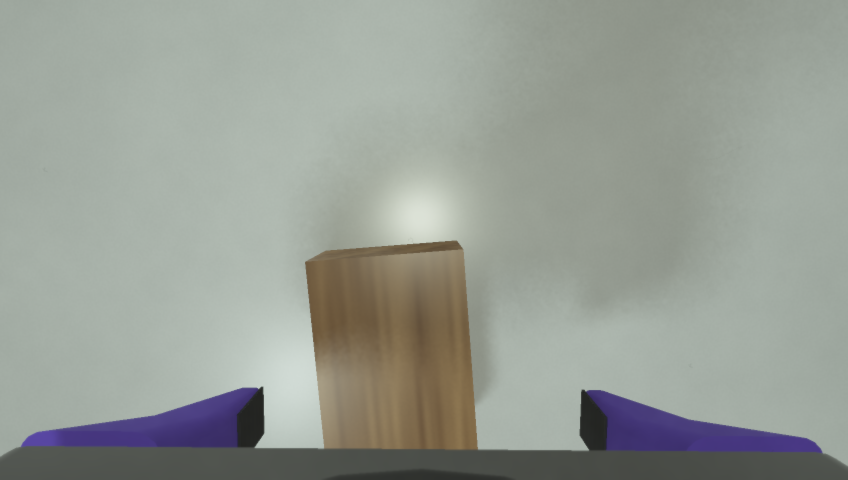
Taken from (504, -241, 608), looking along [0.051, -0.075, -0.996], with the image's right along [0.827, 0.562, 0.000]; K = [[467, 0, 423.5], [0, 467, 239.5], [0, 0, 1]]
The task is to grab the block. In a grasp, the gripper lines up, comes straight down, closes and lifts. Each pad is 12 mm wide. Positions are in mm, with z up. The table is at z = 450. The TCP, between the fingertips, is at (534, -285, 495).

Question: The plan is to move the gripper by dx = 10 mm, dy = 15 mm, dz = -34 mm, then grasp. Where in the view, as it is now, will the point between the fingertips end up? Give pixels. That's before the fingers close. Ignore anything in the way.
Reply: (475, 343)

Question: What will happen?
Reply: A finger hits the block on the way in.

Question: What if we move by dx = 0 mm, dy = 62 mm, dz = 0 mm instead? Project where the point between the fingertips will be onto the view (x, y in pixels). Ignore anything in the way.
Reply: (564, 209)

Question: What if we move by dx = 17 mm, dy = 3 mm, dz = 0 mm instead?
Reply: (483, 438)
